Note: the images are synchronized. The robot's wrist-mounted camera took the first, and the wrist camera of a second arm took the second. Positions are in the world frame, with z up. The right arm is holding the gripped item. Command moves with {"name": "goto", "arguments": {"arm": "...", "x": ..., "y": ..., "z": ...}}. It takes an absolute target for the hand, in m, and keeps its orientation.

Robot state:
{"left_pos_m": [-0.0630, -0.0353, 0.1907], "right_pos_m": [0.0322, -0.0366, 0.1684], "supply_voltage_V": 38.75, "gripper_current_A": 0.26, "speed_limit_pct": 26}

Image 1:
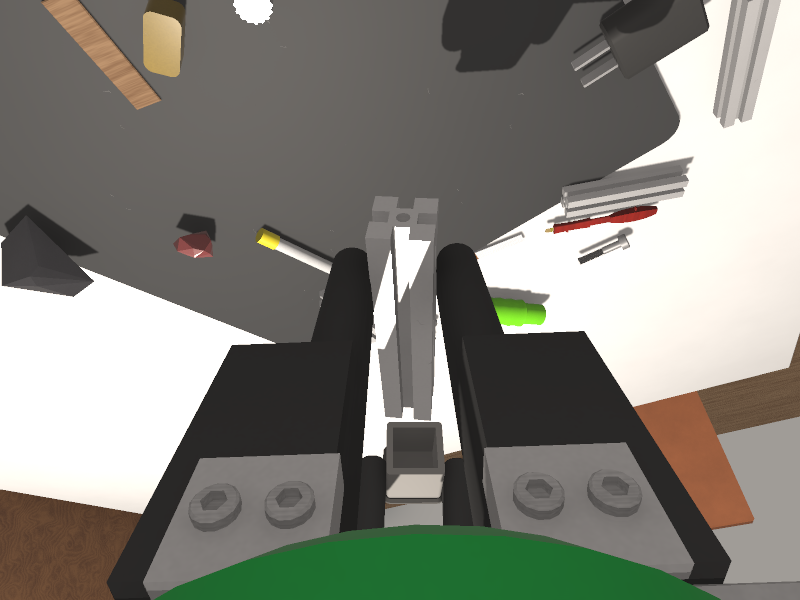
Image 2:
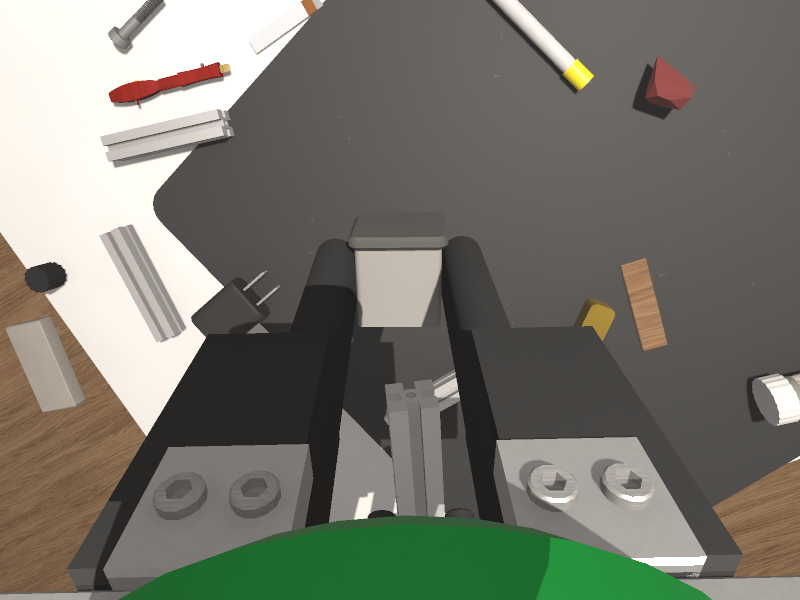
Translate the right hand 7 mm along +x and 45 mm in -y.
{"name": "goto", "arguments": {"arm": "right", "x": 0.0392, "y": -0.0816, "z": 0.1684}}
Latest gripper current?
0.26 A
